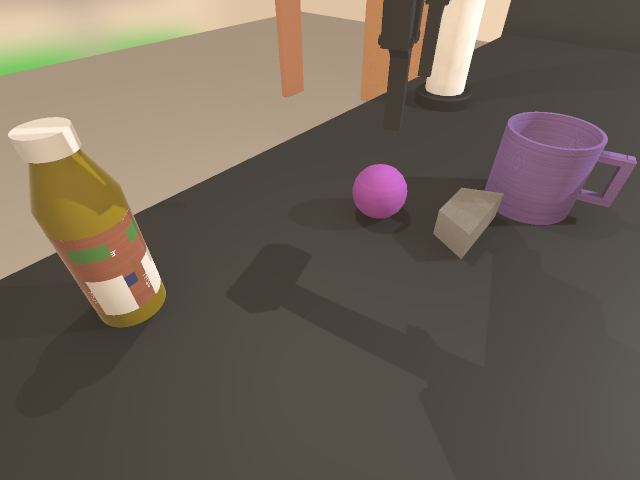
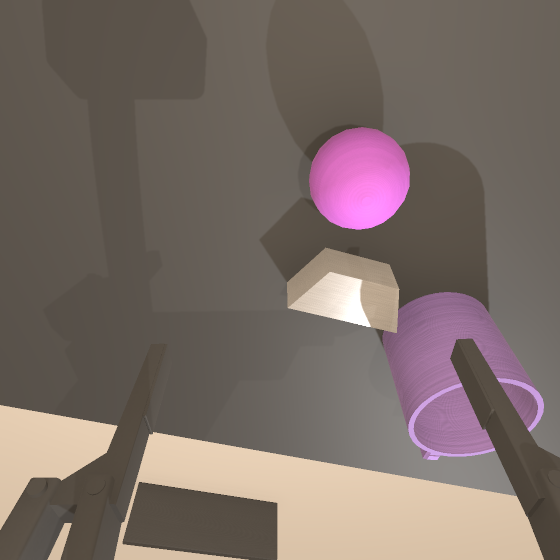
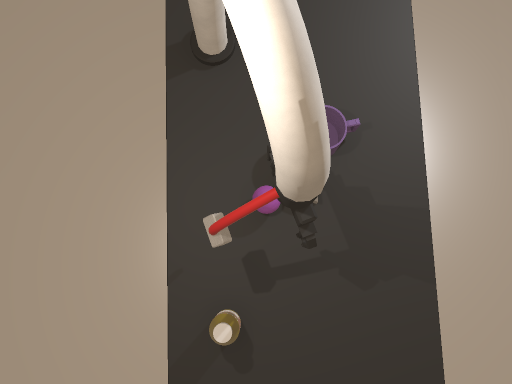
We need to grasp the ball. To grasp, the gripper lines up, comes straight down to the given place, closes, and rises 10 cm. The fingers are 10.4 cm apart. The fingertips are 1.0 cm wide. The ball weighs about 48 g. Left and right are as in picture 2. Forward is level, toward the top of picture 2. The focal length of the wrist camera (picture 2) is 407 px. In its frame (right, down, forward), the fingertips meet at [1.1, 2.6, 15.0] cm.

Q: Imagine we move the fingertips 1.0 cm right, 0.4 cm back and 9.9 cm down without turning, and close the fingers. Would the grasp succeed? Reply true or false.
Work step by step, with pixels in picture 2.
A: Open fingertips: [224, 229] and [407, 226]
Their height above the table: 3.3 cm
Way in: clear.
The fingers overlap it by 1.1 cm from their tips.
They only catch its edge, so the first finger pushes it aside.
Answer: false

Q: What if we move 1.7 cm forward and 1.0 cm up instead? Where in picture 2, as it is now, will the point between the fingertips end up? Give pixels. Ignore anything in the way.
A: [315, 336]

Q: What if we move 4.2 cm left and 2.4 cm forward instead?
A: [186, 300]

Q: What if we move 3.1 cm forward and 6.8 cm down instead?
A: [304, 193]

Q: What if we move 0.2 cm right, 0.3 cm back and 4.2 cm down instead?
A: [309, 288]
